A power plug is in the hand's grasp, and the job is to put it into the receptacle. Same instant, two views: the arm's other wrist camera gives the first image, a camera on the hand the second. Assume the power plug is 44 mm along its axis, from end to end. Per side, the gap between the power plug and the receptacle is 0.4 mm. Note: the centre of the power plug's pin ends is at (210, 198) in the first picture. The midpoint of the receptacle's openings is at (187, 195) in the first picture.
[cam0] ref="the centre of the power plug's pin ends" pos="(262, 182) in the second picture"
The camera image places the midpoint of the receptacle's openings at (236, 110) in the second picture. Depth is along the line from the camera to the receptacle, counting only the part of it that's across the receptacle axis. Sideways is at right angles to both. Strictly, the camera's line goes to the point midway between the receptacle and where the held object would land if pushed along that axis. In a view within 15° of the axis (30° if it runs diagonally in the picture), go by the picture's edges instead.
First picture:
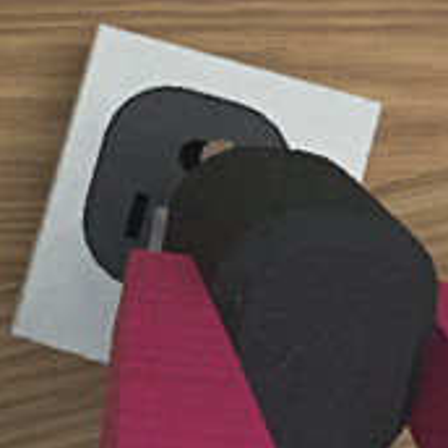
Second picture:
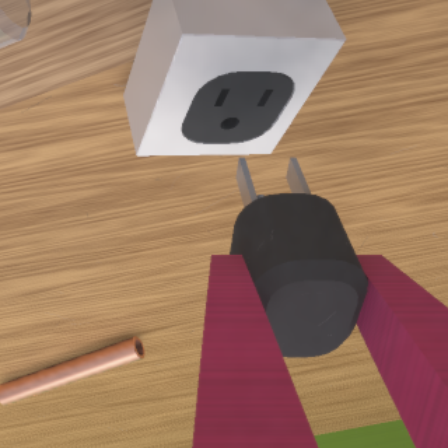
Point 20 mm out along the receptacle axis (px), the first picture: (205, 197)
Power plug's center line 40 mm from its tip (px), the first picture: (310, 340)
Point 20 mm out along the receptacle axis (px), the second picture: (257, 169)
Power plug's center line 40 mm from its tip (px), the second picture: (302, 304)
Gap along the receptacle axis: 24.2 mm
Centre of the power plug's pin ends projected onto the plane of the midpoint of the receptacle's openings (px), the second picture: (236, 110)
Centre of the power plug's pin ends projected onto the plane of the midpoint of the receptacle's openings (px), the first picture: (187, 195)
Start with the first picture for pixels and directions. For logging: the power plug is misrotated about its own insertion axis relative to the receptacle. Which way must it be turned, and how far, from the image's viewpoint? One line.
clockwise 9 degrees
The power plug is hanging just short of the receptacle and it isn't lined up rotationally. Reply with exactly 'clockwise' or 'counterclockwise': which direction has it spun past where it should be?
counterclockwise
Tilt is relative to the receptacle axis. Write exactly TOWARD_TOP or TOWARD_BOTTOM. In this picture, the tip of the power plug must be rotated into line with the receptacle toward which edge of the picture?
TOWARD_BOTTOM
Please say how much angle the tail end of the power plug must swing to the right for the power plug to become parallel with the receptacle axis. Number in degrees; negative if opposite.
-6
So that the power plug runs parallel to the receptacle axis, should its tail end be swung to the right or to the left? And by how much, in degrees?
Left, 6 degrees
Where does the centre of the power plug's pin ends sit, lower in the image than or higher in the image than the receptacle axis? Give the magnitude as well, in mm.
Lower, 0.1 mm
